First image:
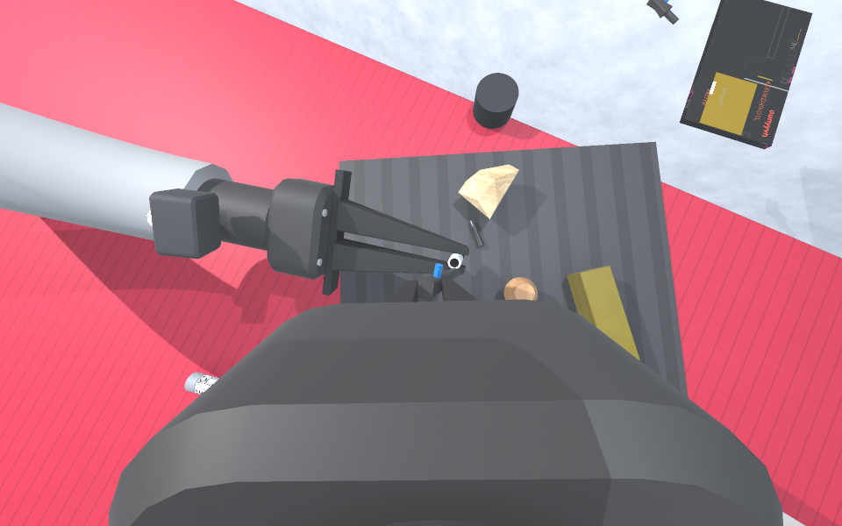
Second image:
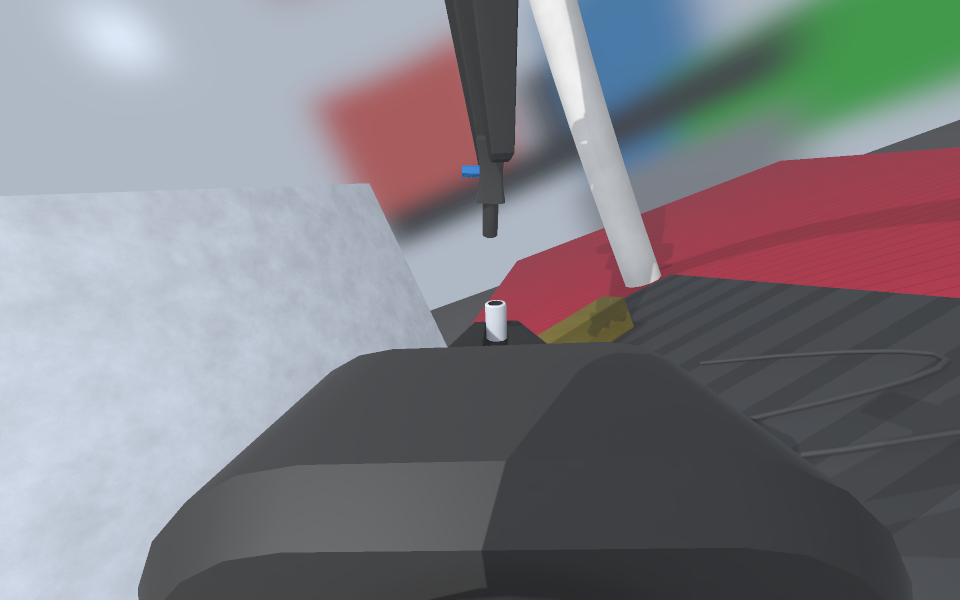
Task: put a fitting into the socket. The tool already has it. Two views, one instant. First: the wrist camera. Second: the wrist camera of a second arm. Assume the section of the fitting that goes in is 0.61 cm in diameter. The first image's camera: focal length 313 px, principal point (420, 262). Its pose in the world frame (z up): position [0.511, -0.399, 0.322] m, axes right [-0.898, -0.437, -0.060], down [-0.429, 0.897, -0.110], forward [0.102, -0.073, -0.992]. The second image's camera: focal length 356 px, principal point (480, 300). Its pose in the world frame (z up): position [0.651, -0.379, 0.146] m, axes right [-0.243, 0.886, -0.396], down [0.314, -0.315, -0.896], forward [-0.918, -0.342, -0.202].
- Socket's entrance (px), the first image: (454, 262)
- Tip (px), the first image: (455, 272)
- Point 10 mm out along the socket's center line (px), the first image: (452, 266)
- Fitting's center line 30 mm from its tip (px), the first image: (430, 286)
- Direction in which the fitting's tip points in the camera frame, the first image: [0.50, -0.20, 0.84]
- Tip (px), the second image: (490, 234)
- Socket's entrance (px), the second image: (495, 303)
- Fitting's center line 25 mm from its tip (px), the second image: (491, 171)
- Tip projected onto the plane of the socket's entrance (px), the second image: (492, 300)
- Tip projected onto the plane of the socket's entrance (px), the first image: (459, 262)

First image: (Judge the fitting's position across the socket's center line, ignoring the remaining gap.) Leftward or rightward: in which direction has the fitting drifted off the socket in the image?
Rightward

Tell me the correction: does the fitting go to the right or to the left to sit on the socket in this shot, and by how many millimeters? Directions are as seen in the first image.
To the left, 3.4 millimeters

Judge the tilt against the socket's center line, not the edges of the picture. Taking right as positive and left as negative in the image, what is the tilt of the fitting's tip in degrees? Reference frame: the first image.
17°

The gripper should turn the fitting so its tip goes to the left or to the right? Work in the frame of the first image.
So the tip goes to the left.

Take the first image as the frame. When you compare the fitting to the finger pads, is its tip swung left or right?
Right
